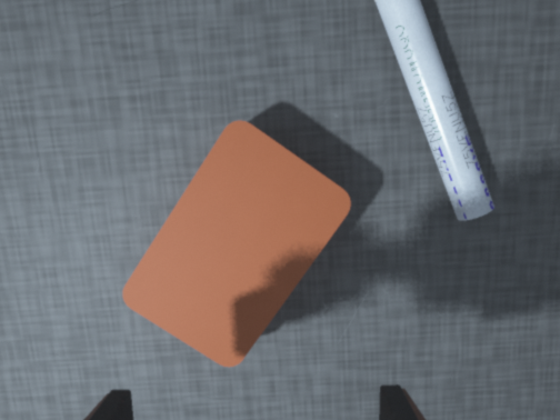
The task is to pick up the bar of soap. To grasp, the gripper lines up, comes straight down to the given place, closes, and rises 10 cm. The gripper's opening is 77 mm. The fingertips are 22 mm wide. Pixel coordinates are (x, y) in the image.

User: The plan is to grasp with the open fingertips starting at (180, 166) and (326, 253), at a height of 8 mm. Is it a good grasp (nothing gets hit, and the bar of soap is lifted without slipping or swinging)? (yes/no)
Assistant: yes
